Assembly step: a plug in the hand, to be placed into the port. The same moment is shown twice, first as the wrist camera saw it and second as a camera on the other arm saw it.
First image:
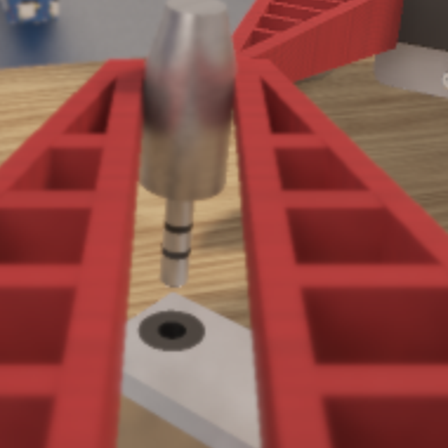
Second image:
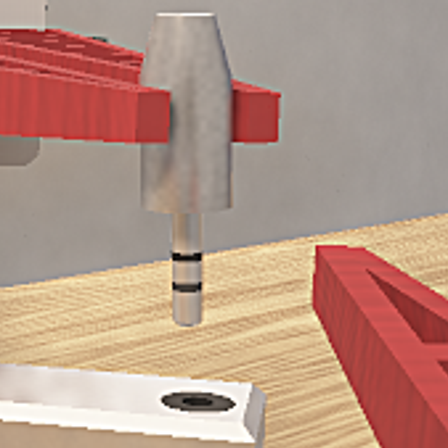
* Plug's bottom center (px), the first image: (173, 282)
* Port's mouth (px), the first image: (171, 330)
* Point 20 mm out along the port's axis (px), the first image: (174, 189)
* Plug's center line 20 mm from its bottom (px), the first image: (185, 133)
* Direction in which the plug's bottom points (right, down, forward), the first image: [-0.08, 0.95, 0.31]
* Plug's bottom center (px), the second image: (187, 324)
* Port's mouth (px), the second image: (197, 402)
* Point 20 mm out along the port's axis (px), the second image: (203, 231)
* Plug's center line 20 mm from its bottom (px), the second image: (186, 153)
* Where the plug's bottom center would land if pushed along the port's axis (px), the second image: (185, 396)
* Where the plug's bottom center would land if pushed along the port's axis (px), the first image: (172, 342)

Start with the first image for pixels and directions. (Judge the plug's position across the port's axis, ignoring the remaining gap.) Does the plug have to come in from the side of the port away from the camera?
No

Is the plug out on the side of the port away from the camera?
No
